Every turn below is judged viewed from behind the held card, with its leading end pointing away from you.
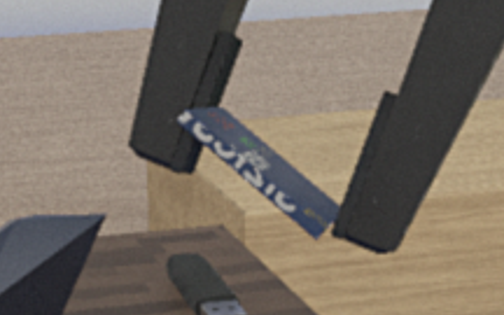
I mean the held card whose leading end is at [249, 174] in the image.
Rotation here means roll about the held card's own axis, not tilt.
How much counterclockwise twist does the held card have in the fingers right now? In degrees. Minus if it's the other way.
19
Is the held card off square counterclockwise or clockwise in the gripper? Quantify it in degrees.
counterclockwise, 19°
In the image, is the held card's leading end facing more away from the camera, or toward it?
toward
